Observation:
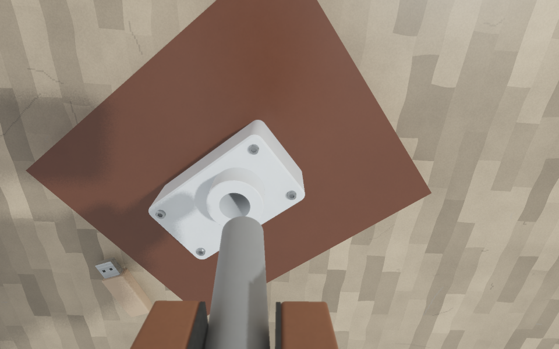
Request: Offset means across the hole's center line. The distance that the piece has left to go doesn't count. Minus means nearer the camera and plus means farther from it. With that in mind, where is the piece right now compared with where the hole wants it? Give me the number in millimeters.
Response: -15 mm
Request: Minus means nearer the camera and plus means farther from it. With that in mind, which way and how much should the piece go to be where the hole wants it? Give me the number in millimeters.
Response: +15 mm
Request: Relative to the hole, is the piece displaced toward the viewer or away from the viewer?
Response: Toward the viewer
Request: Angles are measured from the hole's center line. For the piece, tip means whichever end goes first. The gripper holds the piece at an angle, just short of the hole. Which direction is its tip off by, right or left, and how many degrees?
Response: Left, 4 degrees
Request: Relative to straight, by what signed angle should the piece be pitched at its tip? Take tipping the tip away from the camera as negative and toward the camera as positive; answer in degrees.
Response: +3°
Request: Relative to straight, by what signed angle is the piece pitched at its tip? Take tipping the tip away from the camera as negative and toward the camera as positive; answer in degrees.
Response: -3°
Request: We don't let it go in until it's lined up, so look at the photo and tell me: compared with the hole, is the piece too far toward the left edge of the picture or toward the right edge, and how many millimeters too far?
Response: Toward the right edge, 5 mm
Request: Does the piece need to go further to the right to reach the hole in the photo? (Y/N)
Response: N
